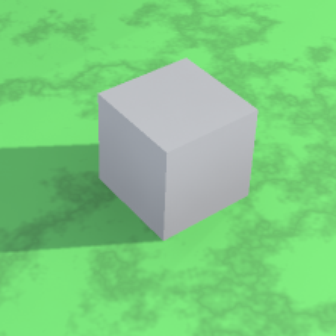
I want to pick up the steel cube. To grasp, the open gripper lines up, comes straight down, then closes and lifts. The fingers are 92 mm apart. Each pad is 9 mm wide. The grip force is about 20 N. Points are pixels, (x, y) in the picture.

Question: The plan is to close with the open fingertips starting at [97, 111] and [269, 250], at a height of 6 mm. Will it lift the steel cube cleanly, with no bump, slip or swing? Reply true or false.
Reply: true
